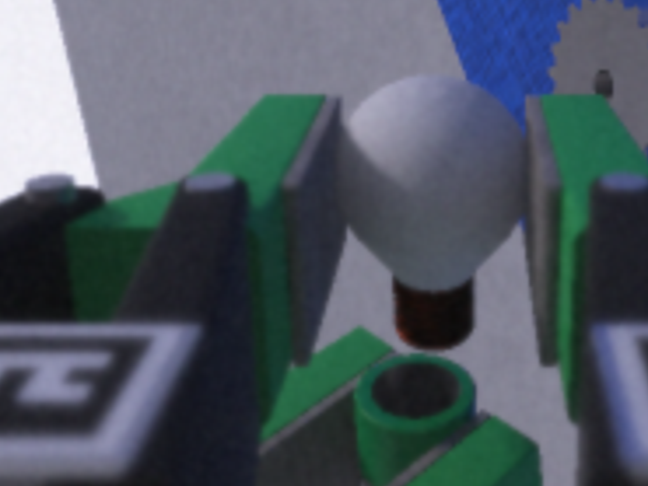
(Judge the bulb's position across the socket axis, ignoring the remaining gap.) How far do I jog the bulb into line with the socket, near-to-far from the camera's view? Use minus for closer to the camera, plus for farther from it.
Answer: -5 mm

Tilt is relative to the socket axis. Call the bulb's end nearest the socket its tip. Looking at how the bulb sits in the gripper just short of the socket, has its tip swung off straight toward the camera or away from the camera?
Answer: Its tip has swung 8° away from the camera.

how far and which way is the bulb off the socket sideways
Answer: 3 mm right

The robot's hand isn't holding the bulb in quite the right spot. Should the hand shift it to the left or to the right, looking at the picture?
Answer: It should shift it to the left.
